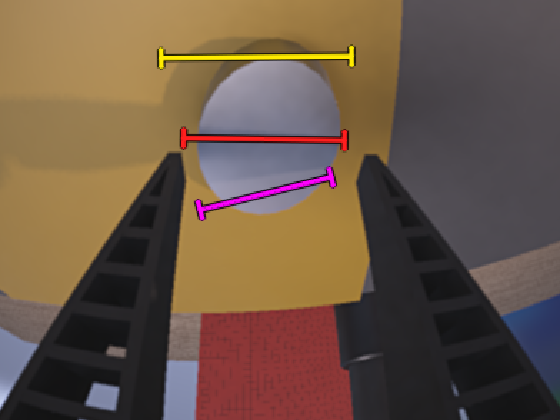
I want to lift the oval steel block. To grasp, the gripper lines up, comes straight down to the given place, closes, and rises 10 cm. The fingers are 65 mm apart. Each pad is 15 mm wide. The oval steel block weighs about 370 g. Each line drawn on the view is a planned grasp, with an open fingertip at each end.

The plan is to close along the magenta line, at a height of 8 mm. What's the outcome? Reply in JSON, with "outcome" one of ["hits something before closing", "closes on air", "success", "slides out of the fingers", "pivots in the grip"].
{"outcome": "slides out of the fingers"}
